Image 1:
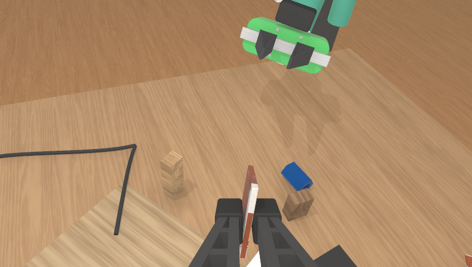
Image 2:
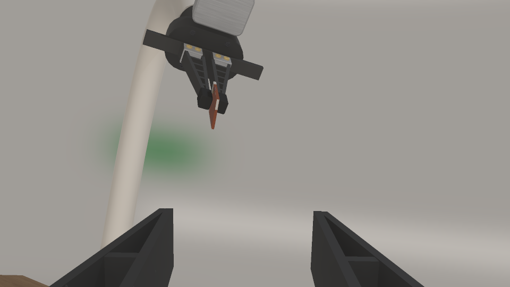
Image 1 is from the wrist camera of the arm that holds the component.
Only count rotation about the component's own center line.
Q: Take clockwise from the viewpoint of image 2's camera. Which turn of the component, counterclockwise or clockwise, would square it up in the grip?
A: clockwise
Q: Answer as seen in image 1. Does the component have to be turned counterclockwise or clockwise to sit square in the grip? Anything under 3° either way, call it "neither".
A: counterclockwise
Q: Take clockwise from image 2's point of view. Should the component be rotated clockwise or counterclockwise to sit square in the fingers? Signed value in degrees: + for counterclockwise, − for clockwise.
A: -10
